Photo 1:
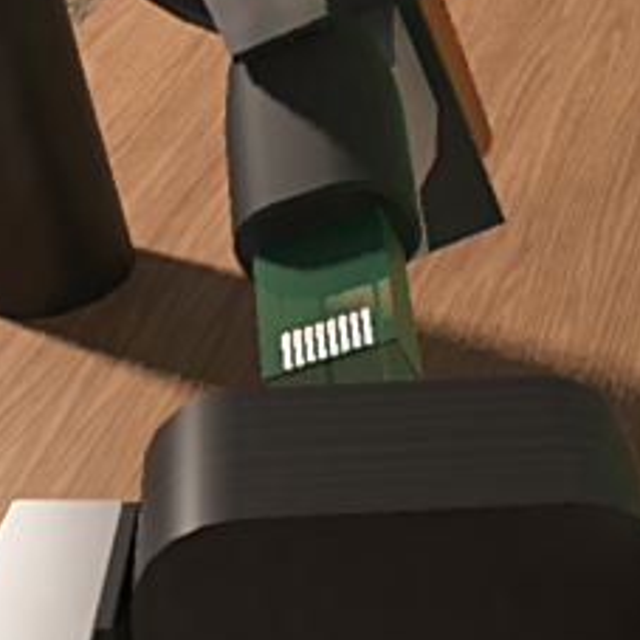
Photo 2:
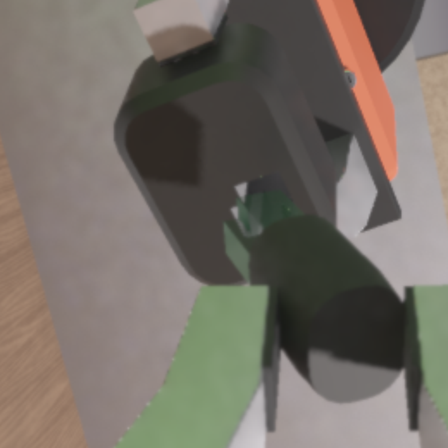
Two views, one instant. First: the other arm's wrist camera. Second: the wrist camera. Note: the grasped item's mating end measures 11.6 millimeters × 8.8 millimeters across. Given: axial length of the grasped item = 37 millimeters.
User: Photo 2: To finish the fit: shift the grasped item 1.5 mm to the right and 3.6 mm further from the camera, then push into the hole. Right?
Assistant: No. Tilt the grasped item's tail end 20° to the left and 10° further from the camera, pivoting on its tip. Roll it 21° anticlockwise, as seen from its tail end. Then make that move, and push it straight in.
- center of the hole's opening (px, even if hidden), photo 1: (302, 469)
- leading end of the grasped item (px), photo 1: (343, 383)
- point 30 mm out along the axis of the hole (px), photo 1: (290, 293)
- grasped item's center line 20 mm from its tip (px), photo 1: (323, 205)
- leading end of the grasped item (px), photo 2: (260, 230)
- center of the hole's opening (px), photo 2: (272, 211)
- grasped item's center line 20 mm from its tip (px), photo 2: (308, 286)
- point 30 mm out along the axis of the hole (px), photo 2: (261, 321)
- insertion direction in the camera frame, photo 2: [0.02, -0.55, 0.83]
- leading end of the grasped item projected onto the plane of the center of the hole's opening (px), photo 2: (265, 190)
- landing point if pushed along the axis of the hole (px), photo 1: (352, 462)

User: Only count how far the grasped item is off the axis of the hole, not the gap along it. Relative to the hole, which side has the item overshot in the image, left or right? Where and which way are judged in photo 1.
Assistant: Right
